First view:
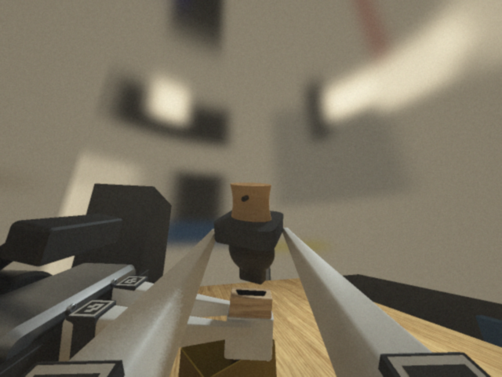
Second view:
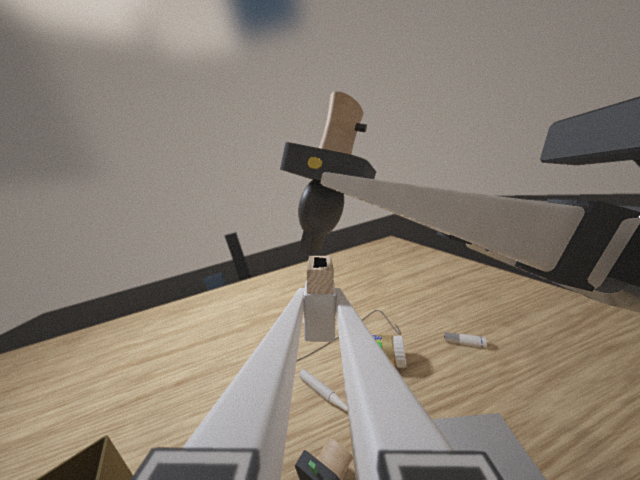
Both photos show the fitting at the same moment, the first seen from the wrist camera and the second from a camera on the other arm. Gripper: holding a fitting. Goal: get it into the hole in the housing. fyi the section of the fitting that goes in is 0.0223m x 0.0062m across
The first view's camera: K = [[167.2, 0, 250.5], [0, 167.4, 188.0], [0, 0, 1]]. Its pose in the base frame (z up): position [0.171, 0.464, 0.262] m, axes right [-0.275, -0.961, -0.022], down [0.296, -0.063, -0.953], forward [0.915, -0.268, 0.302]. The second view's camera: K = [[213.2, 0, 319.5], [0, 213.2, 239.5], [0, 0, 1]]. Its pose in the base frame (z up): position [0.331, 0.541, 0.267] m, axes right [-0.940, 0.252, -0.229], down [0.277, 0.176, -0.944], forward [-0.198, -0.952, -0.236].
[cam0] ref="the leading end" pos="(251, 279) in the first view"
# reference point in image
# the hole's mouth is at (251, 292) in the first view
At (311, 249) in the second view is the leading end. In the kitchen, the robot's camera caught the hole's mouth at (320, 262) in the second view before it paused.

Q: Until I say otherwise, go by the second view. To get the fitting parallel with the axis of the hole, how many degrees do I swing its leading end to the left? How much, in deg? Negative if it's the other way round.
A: -14
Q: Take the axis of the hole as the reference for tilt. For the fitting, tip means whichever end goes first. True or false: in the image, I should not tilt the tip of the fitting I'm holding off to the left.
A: True
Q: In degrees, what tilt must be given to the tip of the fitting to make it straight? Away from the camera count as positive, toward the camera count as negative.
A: -5°
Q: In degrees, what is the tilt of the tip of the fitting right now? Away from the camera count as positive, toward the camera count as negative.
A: +5°
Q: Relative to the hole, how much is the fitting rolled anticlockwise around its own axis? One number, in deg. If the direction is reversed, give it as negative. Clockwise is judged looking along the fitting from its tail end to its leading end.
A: -22
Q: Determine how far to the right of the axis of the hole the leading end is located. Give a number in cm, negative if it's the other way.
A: -0.5
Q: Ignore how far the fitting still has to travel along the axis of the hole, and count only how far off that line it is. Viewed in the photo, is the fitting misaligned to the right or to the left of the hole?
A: Left
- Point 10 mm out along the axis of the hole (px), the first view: (251, 279)
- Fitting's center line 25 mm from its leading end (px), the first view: (251, 250)
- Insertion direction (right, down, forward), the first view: [-0.06, 1.00, -0.07]
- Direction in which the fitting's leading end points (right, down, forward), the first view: [0.01, 0.98, 0.17]
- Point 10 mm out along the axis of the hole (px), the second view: (320, 245)
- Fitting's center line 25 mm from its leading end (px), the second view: (322, 207)
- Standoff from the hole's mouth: 0.7 cm
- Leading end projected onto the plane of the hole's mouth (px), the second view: (311, 262)
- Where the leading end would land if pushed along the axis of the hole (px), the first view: (250, 289)
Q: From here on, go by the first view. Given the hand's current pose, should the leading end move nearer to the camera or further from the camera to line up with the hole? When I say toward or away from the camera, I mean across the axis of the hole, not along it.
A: Nearer
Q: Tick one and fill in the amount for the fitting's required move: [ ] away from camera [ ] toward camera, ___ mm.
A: Toward camera, 5 mm
